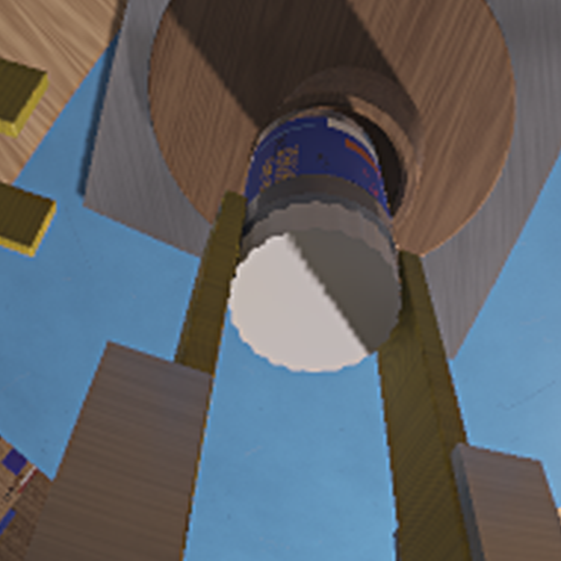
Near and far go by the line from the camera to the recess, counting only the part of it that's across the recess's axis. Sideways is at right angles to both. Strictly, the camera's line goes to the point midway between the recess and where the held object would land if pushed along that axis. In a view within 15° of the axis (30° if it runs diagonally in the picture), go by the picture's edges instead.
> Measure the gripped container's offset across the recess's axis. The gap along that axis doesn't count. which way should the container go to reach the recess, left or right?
right
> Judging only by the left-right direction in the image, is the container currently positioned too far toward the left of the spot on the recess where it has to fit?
Yes
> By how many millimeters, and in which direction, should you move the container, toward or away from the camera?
2 mm away from the camera
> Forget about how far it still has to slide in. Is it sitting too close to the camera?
Yes
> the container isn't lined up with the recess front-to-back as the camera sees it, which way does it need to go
back, away from the camera
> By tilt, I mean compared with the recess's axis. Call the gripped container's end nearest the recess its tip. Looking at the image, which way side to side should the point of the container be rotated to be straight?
Right
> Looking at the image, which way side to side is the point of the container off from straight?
Left
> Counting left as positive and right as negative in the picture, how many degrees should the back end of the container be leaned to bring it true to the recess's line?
12°
